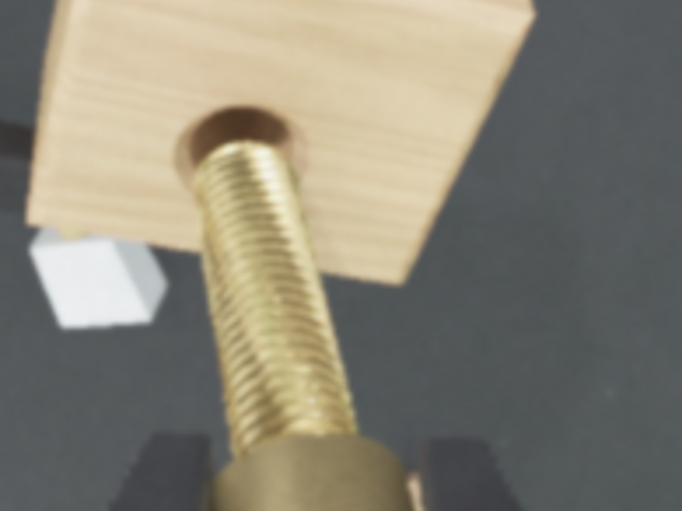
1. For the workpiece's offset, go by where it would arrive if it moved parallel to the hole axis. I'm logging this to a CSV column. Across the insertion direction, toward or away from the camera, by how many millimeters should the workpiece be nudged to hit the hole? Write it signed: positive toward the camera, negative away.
1.7
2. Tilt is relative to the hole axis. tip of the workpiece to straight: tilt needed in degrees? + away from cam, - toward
-3°
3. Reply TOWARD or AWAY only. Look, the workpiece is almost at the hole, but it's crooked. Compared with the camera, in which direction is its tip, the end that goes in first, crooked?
AWAY
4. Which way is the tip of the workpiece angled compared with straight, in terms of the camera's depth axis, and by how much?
Away from the camera, 3°
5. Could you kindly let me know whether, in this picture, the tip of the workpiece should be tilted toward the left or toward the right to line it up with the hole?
The tip should be tilted toward the right.
